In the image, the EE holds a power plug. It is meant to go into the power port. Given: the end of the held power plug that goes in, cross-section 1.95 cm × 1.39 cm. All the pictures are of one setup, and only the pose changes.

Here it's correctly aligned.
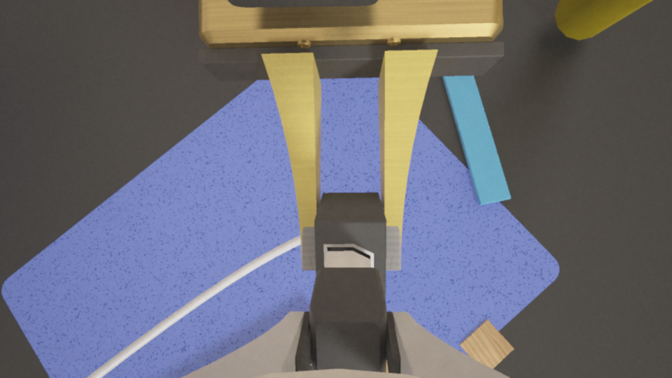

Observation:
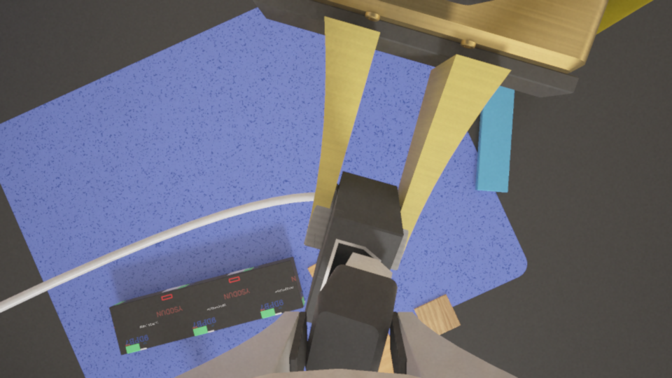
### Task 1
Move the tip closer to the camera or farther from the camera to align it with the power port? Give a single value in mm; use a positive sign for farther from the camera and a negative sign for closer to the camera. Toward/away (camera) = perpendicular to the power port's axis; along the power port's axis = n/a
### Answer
-1
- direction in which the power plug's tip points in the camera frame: [0.22, -0.15, 0.96]
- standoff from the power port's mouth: 6 mm

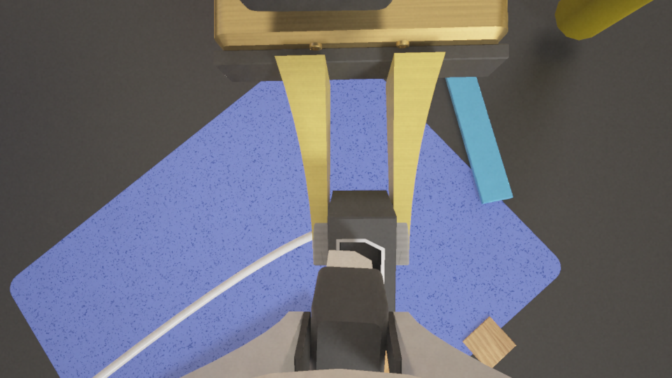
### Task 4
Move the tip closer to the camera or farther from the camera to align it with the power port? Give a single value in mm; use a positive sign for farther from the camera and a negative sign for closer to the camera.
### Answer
0
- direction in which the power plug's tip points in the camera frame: [0.04, -0.22, 0.97]
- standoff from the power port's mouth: 8 mm

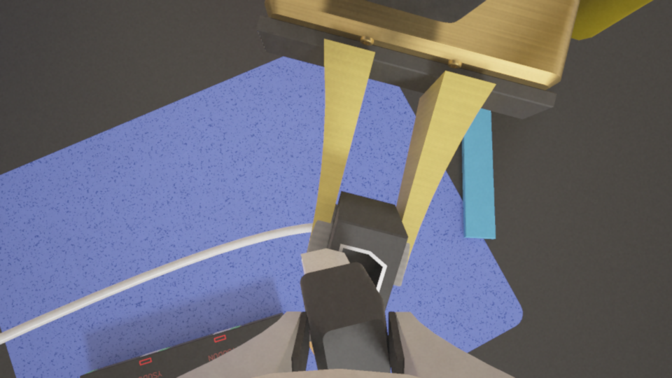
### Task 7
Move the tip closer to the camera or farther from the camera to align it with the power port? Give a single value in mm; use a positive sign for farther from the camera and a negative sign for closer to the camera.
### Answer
2
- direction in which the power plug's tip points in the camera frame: [-0.20, -0.25, 0.95]
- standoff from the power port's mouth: 2 mm

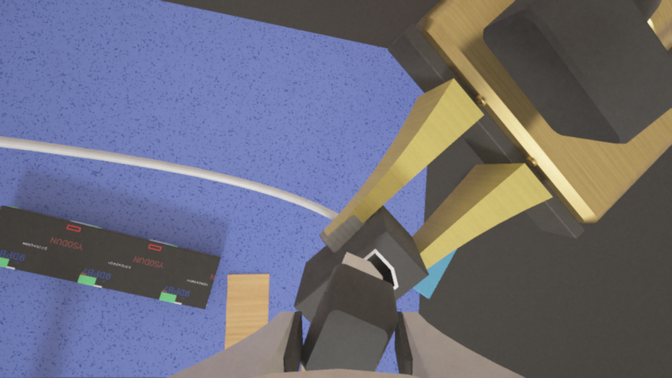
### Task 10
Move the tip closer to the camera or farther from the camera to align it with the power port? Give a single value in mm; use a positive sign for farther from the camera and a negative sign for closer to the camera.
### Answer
6
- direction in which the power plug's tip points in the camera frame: [0.10, -0.13, 0.99]
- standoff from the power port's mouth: 13 mm

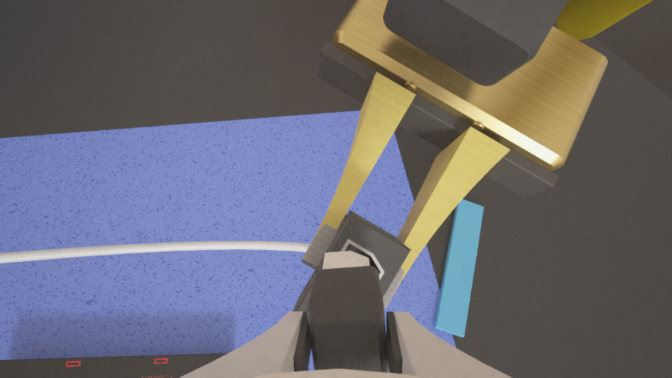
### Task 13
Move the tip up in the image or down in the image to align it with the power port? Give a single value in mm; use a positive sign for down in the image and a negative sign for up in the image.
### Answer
1
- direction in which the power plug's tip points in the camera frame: [0.04, -0.22, 0.97]
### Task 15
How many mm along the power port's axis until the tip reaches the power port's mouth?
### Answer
Hard to tell from nearly end-on: roughly 0 to 15 mm. A side view would help.

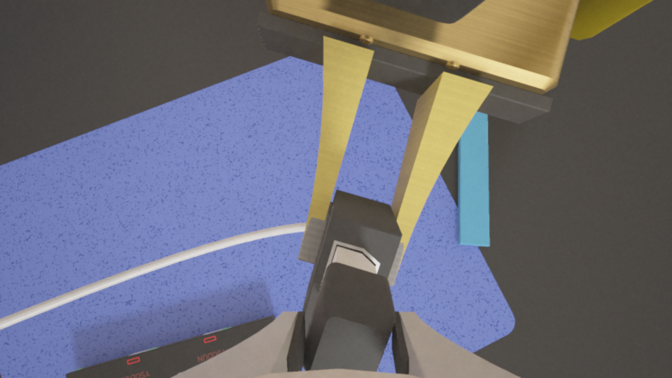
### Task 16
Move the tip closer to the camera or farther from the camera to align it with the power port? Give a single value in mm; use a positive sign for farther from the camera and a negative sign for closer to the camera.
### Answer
0
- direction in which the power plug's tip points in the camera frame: [0.04, -0.22, 0.97]
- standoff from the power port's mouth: 1 mm
